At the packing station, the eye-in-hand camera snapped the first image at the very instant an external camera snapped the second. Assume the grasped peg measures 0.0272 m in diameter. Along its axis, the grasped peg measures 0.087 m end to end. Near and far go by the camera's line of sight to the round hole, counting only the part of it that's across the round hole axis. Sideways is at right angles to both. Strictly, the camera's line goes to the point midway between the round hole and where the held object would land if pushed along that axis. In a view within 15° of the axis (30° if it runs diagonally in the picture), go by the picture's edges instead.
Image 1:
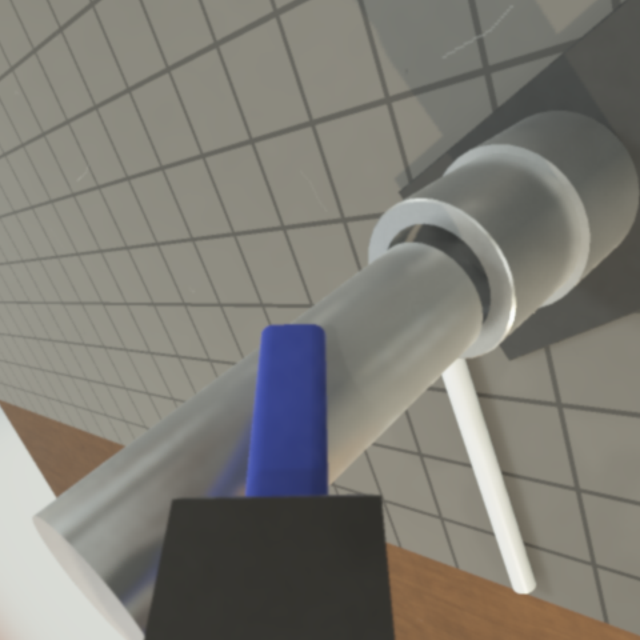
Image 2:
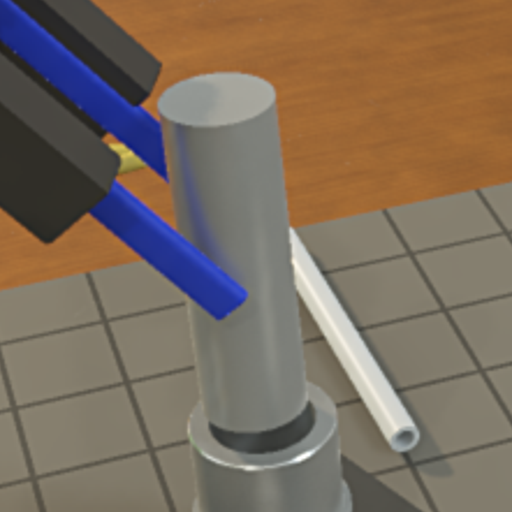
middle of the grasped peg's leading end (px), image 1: [426, 300]
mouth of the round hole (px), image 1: [435, 283]
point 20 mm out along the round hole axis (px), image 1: [378, 325]
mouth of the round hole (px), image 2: [262, 419]
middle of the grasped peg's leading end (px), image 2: [255, 400]
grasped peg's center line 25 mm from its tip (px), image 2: [244, 319]
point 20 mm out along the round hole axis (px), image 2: [255, 357]
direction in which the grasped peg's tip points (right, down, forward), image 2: [0.03, 0.84, 0.54]
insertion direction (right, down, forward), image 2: [0.01, 0.81, 0.58]
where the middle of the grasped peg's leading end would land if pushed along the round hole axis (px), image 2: [256, 417]
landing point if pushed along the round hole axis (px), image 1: [440, 289]
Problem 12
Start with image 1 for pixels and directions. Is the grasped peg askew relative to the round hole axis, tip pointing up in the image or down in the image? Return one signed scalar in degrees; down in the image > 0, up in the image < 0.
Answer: -2.7
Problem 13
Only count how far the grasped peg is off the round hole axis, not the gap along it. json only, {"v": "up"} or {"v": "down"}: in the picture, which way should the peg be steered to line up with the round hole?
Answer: {"v": "up"}
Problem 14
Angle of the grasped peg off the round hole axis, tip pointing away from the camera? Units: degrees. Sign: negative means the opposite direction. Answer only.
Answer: -1.2
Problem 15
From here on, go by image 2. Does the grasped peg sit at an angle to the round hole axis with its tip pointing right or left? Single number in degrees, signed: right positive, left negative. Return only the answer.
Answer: +0.8
